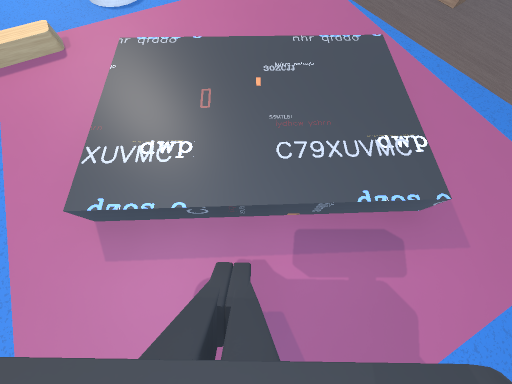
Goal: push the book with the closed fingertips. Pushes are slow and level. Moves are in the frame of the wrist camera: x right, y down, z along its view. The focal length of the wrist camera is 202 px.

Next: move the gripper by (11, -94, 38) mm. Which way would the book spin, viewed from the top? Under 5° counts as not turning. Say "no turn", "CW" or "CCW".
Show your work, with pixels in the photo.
The push goes from (233, 278) to (255, 118).
In the photo, it goes mostly up.
The center of mass is at (256, 116). Projected to the push's height, it's at (256, 109).
The push's line passes through the center of mass.
Pushing up, through the center of mass, slides it with almost no turn.
Answer: no turn

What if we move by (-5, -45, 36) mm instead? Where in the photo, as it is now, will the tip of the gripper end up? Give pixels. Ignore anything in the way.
(231, 190)
